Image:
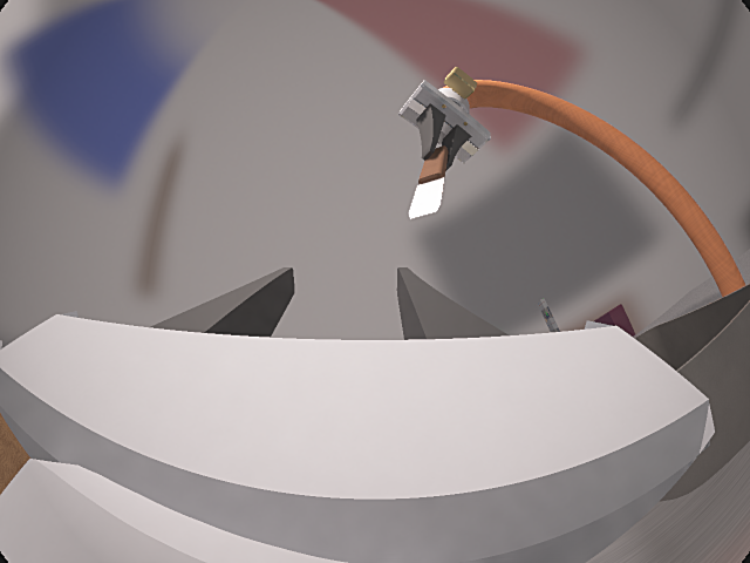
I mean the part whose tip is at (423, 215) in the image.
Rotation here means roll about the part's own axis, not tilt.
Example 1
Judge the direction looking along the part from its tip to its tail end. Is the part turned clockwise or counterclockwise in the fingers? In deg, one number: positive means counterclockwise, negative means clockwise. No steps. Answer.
-29
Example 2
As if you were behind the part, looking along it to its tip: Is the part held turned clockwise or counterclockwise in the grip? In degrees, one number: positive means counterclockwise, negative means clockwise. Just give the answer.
29
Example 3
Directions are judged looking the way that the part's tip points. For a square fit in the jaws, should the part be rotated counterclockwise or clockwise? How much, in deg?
clockwise, 29 degrees
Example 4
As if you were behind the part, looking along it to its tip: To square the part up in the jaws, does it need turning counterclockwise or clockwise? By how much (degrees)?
clockwise, 29 degrees
